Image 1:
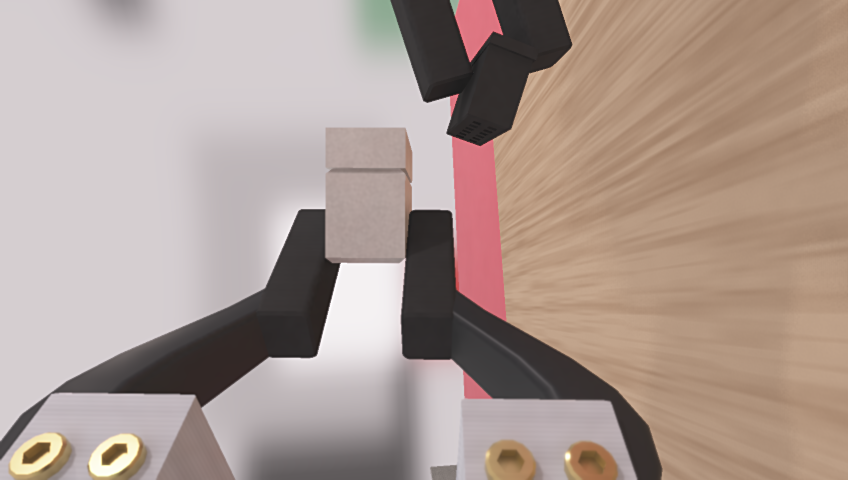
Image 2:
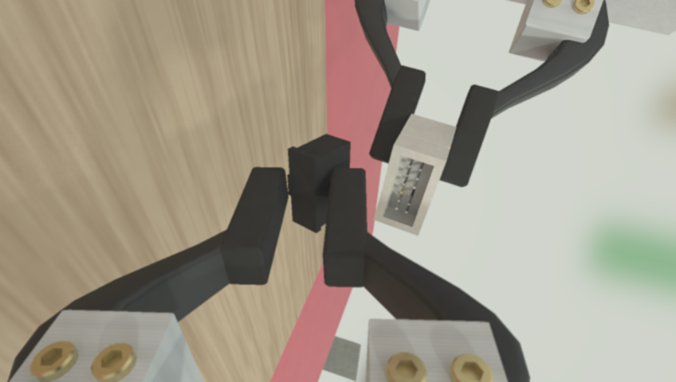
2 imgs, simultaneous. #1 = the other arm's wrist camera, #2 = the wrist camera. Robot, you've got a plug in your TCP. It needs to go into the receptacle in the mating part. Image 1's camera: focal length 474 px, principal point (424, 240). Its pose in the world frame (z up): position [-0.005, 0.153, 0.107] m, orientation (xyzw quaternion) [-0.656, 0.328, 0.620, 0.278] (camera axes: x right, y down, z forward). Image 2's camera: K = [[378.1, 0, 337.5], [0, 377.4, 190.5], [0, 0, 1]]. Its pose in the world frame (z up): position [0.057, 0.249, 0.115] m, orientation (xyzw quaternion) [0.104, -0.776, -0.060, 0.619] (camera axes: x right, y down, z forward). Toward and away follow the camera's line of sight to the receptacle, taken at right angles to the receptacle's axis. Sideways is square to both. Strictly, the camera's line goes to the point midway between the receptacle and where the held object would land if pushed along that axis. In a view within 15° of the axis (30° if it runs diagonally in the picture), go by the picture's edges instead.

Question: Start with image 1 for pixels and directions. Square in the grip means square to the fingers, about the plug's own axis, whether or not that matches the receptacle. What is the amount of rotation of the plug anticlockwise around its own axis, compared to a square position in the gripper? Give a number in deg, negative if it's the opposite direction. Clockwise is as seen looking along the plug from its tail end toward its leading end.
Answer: -2
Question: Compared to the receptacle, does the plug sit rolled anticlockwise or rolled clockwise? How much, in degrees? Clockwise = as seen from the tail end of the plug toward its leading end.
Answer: 9° anticlockwise
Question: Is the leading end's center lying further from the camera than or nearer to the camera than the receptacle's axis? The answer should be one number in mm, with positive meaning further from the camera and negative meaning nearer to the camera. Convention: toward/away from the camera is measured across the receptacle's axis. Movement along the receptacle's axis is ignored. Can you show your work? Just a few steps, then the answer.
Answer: Image 1: leading end at (474, 132), receptacle at (374, 141)
Image 2: leading end at (338, 170), receptacle at (406, 193)
Let g be the gap along the axis, d the offset away from image 1's camera, and s the offset to the right in image 1
s ≈ 20.2 mm
In image 1 it looks 2.2 mm out along the axis: 0.98 g - 0.18 d + 0.02 s = 2.2
In image 2 it looks 1.4 mm out along the axis: 0.56 g + 0.82 d + 0.07 s = 1.4
Solving: g = 1.6 mm, d = -1.1 mm
So: -1.1
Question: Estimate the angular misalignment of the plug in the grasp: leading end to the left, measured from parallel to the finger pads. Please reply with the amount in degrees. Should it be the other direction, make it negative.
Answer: 35
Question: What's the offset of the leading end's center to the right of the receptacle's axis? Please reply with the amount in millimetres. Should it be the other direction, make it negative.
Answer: 20.2
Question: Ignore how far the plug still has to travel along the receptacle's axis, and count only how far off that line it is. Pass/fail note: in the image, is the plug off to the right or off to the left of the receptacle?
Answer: Off to the right
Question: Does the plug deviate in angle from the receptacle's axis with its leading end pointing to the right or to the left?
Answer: left
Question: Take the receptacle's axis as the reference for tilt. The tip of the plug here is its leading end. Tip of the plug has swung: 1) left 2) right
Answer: 1
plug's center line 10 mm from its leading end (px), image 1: (490, 85)
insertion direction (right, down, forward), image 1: [-0.01, 1.00, 0.02]
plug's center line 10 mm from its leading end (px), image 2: (315, 184)
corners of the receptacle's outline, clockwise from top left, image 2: (400, 155), (434, 165), (412, 227), (382, 216)
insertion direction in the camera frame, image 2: [0.36, -0.52, 0.78]
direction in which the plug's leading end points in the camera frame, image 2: [0.62, -0.41, 0.67]
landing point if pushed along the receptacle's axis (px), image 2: (340, 168)
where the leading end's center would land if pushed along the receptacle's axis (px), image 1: (474, 141)
